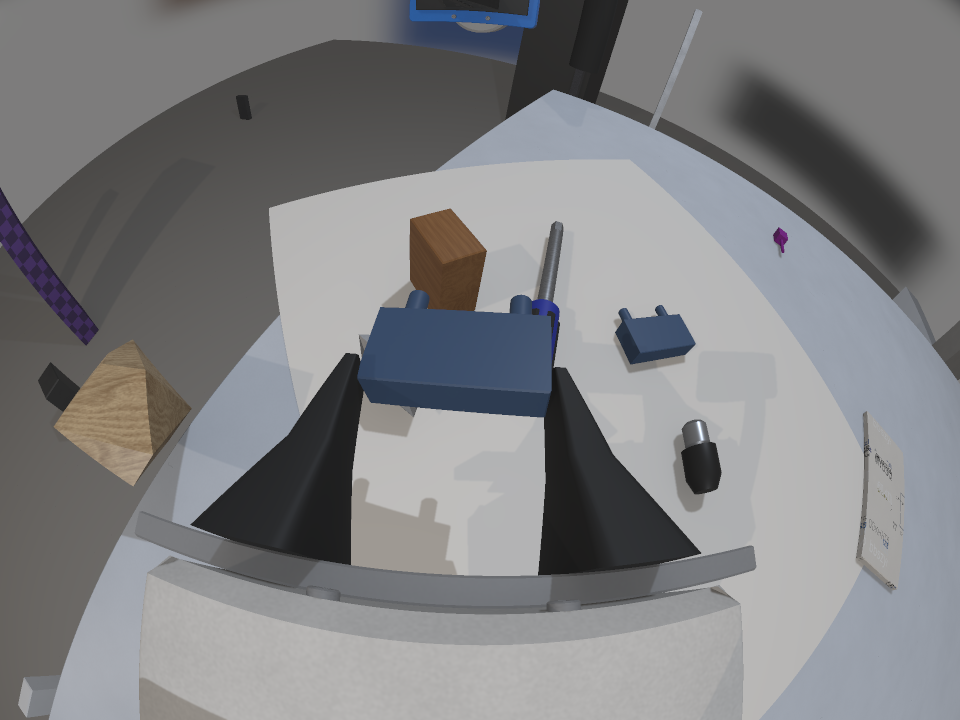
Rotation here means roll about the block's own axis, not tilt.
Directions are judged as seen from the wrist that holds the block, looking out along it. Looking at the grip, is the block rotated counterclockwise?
Yes
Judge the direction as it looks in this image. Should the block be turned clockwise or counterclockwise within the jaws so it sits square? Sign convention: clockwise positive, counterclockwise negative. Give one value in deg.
7
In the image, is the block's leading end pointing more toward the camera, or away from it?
Away
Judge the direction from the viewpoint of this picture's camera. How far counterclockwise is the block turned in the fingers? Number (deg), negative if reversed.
7
